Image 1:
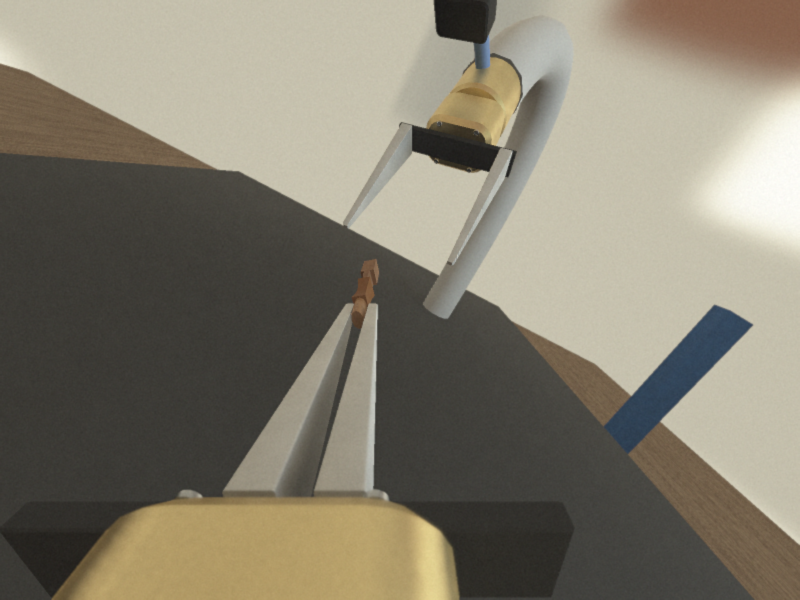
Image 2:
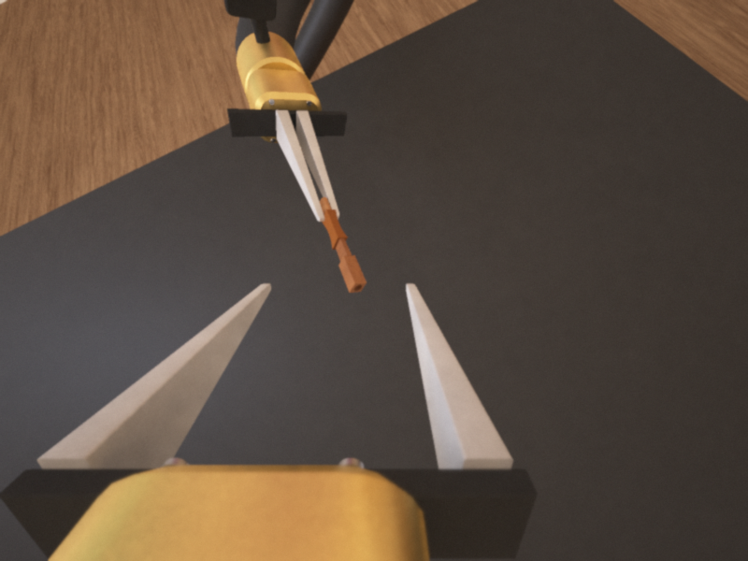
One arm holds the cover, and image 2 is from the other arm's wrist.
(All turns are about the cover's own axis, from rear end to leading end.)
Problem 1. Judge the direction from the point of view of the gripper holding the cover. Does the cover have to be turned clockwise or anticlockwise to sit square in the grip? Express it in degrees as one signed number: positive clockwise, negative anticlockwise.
11
